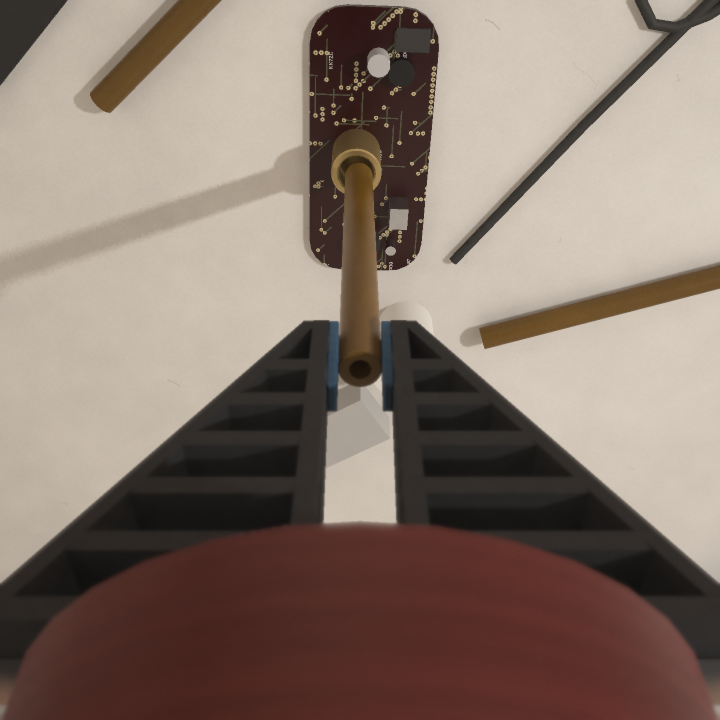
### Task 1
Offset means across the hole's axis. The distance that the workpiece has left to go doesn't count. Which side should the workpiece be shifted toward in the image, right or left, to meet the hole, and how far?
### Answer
Left, 1 mm
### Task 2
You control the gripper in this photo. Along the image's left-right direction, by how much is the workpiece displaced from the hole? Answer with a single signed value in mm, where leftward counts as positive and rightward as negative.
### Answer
-1 mm
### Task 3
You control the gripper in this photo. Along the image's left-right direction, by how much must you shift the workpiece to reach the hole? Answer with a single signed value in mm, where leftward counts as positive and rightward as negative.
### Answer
+1 mm
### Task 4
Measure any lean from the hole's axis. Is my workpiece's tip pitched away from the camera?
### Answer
Yes.
